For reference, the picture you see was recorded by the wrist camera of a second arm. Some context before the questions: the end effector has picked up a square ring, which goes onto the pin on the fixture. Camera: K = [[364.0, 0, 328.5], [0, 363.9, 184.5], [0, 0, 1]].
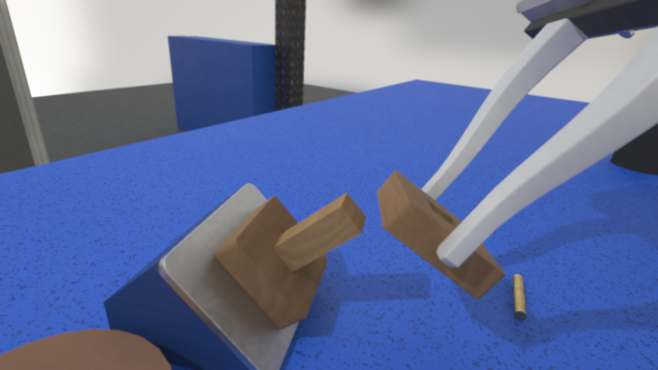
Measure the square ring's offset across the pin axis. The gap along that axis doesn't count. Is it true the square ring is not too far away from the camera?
No
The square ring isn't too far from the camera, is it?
Yes, it is.
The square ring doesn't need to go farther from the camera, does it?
No, it doesn't.
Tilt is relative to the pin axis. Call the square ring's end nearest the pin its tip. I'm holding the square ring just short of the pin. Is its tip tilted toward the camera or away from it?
Toward the camera.
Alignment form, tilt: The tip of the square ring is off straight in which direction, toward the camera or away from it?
The tip is off straight by 4.5° toward the camera.
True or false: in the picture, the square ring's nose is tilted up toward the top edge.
False
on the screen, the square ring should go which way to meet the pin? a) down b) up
b
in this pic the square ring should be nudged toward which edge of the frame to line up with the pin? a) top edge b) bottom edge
a
